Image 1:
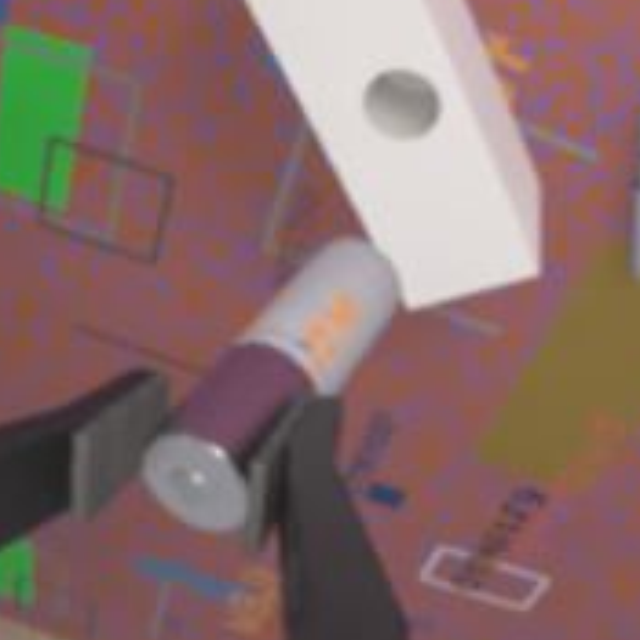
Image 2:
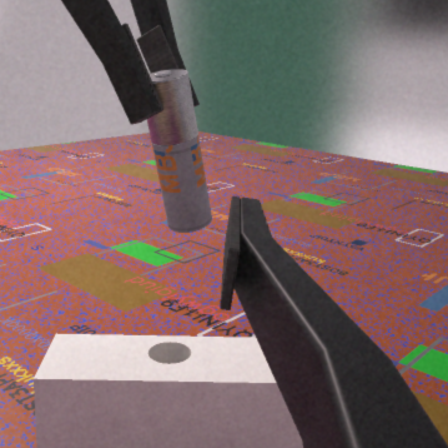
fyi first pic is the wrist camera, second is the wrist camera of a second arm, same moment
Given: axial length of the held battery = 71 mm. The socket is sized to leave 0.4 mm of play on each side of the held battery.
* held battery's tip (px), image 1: (357, 280)
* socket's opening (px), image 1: (401, 105)
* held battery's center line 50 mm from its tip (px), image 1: (249, 413)
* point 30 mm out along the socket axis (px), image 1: (386, 154)
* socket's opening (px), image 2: (169, 352)
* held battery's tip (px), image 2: (190, 222)
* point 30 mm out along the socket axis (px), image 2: (170, 296)
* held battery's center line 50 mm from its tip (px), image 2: (171, 120)
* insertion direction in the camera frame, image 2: [-0.03, 0.97, 0.23]
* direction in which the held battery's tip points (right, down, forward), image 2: [0.15, 0.91, 0.39]
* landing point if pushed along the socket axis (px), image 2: (187, 357)
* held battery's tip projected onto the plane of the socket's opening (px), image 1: (398, 138)
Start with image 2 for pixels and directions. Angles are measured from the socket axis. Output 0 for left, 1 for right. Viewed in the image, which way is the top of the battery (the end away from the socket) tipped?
0
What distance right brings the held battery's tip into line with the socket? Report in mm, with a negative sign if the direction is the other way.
-9.0
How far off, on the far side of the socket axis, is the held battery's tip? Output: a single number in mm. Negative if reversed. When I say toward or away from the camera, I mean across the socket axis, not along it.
-5.3
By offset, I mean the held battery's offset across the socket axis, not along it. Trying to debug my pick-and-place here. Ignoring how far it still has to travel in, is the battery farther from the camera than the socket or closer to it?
Closer
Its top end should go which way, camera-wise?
Away from the camera.
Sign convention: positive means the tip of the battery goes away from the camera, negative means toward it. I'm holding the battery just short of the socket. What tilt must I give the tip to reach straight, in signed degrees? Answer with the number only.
-10
